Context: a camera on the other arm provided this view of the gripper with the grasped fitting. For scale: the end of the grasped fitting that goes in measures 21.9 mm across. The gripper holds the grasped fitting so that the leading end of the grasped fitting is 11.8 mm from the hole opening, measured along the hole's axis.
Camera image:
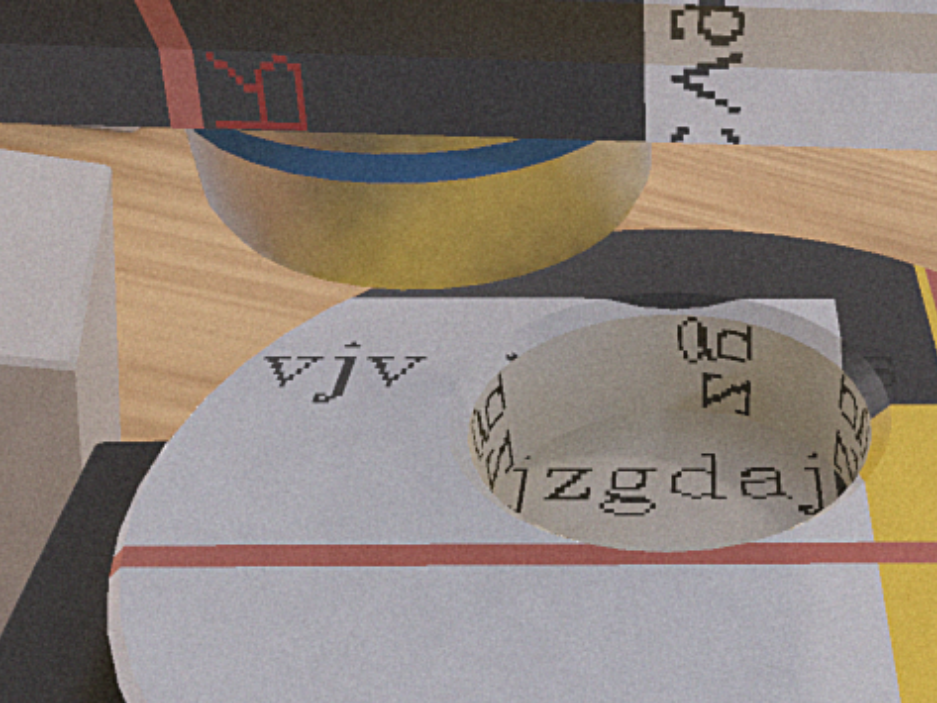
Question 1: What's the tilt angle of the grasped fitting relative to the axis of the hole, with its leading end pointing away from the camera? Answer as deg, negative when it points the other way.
3
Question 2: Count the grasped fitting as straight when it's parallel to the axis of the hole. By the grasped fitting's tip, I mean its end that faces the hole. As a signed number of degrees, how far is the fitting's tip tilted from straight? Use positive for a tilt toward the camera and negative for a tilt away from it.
-3°
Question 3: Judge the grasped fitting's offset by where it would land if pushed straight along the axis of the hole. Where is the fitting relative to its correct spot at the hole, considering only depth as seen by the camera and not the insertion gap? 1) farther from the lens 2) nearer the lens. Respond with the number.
1
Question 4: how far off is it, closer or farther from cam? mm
farther, 4.7 mm
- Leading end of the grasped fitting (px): x=436, y=176
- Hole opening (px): x=670, y=404
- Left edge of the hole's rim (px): x=465, y=420
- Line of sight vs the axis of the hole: 55 degrees
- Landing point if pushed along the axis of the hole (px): x=468, y=373
